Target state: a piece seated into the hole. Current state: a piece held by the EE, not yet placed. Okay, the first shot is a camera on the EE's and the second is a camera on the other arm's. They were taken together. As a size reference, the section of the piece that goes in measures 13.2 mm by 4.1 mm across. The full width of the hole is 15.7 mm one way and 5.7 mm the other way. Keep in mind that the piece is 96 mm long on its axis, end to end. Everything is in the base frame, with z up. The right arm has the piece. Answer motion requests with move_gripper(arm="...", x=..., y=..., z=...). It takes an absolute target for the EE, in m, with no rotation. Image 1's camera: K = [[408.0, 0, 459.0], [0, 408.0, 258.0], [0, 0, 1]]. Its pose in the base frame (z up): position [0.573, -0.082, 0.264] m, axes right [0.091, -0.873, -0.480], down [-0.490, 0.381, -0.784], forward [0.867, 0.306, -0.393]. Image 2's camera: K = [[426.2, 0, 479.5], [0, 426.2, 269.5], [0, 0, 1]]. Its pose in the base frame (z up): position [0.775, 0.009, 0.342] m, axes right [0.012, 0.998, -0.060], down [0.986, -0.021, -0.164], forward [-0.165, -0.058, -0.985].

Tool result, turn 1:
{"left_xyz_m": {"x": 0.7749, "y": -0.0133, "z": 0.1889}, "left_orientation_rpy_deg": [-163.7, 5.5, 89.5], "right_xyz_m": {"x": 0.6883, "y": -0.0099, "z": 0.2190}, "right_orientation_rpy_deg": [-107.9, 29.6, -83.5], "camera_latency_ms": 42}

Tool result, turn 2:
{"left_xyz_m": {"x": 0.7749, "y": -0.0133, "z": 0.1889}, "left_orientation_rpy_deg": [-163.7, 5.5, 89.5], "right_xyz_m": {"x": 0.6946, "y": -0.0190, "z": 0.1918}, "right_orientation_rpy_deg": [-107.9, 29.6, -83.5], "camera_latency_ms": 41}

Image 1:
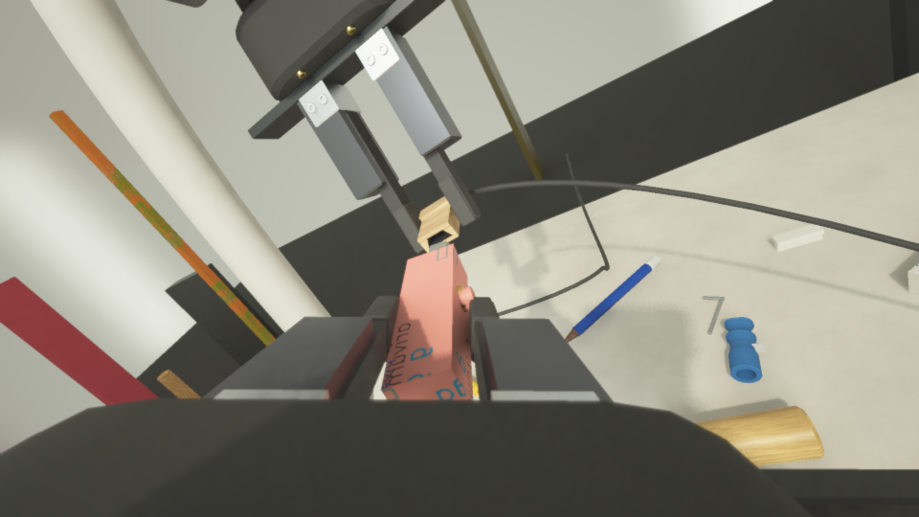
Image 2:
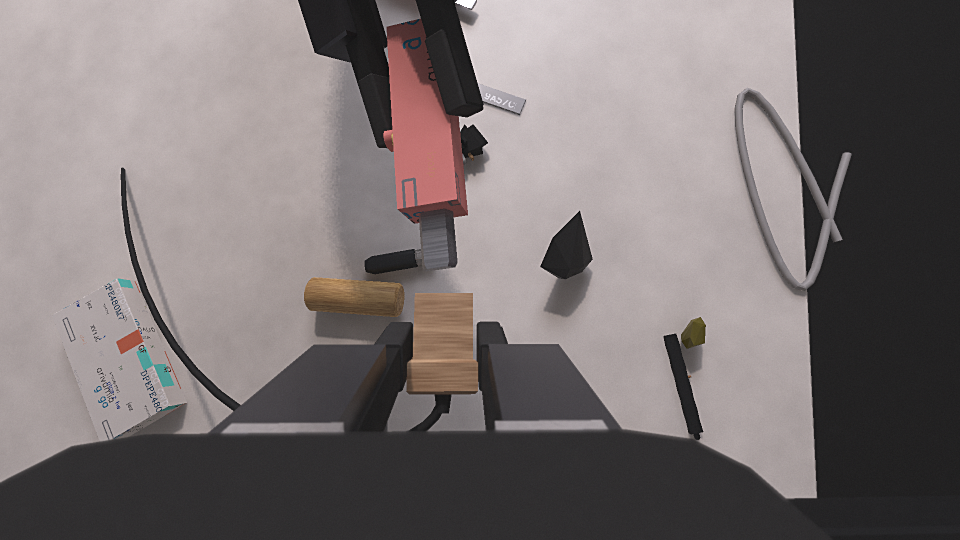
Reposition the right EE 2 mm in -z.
move_gripper(arm="right", x=0.6946, y=-0.0190, z=0.1898)
